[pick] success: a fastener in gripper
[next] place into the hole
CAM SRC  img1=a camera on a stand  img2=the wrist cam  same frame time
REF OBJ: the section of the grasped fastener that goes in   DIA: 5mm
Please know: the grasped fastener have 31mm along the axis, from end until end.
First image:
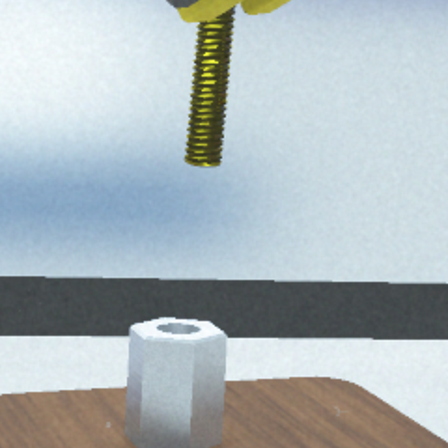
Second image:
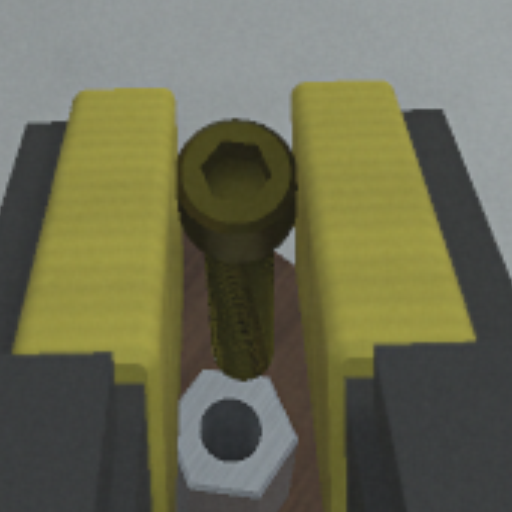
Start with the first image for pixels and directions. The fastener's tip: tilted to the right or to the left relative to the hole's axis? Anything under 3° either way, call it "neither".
neither
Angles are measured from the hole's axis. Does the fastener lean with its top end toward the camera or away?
toward
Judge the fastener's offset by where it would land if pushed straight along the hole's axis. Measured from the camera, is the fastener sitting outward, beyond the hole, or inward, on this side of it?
Inward
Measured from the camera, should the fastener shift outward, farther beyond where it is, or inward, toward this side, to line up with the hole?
Outward
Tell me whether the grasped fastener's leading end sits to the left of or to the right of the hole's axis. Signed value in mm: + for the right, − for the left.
2.0
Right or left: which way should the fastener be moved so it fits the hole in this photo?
left
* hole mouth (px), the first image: [178, 328]
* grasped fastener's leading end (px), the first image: [202, 162]
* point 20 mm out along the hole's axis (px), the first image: [186, 171]
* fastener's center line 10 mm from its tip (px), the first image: [209, 85]
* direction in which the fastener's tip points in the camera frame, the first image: [-0.09, 0.99, 0.06]
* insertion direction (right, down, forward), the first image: [-0.05, 1.00, -0.04]
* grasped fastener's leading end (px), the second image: [243, 350]
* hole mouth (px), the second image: [230, 429]
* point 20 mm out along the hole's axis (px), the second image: [240, 330]
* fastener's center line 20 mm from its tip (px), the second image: [238, 245]
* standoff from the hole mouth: 21.3 mm
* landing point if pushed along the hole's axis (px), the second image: [232, 455]
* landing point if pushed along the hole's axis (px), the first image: [193, 331]
